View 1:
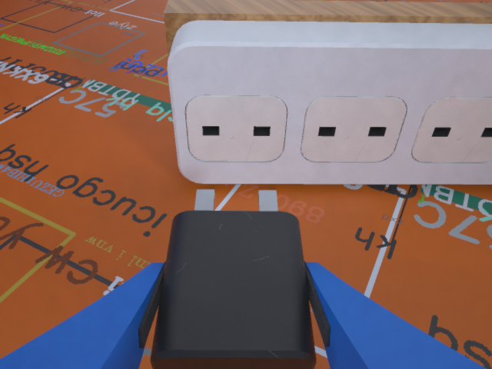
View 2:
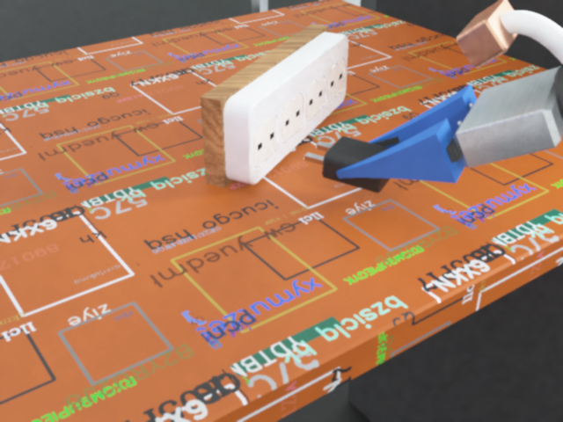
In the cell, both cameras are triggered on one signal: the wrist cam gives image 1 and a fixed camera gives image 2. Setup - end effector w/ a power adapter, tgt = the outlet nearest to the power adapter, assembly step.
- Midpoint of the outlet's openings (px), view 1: [236, 131]
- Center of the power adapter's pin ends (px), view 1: [236, 192]
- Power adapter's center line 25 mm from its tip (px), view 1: [235, 249]
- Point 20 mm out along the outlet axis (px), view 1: [236, 159]
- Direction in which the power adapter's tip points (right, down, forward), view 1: [0.00, -0.70, 0.72]
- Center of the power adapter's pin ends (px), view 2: [311, 150]
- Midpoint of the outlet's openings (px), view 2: [266, 140]
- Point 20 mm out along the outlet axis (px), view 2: [288, 145]
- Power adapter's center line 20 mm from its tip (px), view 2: [334, 156]
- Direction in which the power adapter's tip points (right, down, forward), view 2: [-0.89, -0.28, 0.35]
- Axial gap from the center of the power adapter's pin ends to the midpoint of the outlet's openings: 0.0400 m
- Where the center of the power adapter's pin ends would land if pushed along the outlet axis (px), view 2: [266, 140]
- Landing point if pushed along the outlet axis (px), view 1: [236, 130]

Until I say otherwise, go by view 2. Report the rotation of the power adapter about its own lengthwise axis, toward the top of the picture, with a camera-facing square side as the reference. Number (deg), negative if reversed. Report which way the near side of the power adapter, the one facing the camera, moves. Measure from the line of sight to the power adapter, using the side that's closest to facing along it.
-30

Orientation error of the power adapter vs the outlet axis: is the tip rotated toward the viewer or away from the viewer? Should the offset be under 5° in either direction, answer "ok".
ok

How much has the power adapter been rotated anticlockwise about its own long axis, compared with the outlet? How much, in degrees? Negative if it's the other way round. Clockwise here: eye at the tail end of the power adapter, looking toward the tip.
0

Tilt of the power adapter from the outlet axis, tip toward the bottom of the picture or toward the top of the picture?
Up

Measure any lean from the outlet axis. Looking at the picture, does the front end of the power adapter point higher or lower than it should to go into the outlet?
higher
